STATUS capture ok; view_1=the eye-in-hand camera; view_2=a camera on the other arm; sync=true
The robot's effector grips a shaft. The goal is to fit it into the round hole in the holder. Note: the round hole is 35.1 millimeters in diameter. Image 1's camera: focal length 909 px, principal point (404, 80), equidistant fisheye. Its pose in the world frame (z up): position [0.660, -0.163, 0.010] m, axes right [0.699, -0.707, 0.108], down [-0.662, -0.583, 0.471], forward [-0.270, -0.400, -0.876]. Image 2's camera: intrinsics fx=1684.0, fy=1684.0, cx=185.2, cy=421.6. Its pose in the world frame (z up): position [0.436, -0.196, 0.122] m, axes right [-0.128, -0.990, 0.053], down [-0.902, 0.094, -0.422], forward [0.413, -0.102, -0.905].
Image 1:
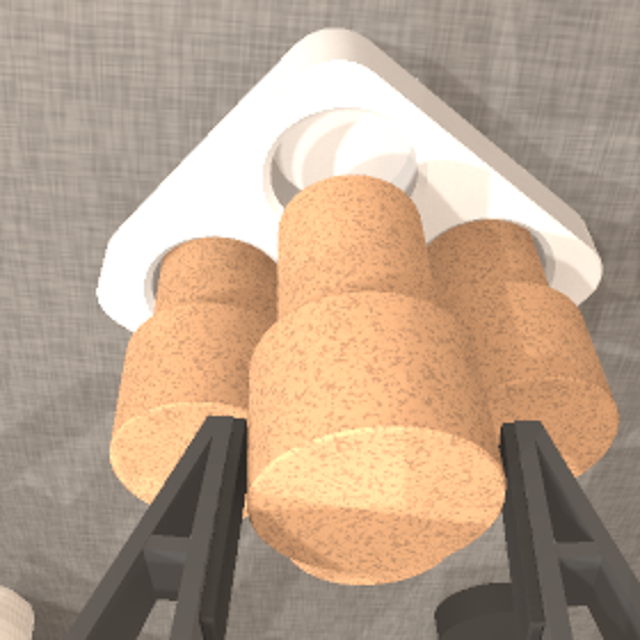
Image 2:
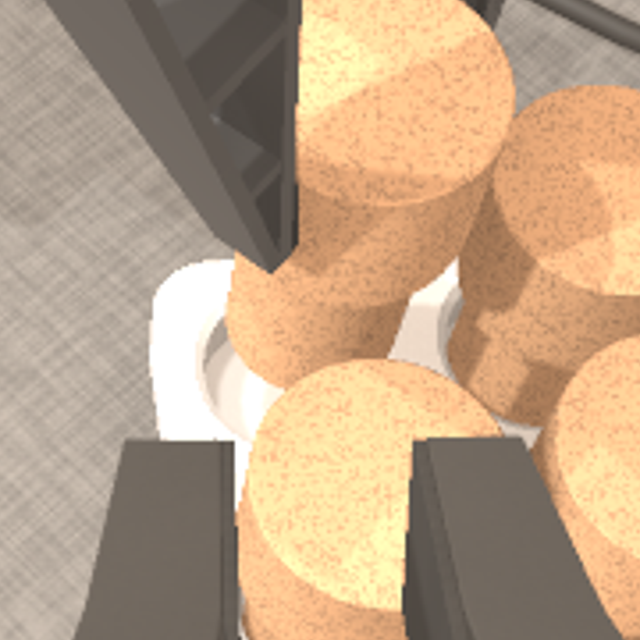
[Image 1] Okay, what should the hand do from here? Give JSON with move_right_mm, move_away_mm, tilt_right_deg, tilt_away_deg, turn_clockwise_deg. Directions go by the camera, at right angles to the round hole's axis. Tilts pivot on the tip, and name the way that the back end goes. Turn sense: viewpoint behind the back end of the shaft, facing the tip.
{"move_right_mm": 0.0, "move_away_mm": -1.1, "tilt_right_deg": 0, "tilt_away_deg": 0, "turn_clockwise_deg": 0}
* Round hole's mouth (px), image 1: (345, 179)
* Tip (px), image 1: (350, 233)
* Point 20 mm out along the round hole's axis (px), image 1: (349, 231)
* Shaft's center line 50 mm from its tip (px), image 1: (367, 408)
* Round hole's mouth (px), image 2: (294, 363)
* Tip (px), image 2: (311, 317)
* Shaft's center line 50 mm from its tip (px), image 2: (351, 165)
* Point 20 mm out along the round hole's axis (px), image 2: (306, 313)
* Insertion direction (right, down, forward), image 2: [-0.05, 0.42, 0.91]
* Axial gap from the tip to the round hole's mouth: 19.5 mm
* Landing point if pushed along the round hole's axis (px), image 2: (299, 366)
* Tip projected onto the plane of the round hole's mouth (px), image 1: (345, 183)
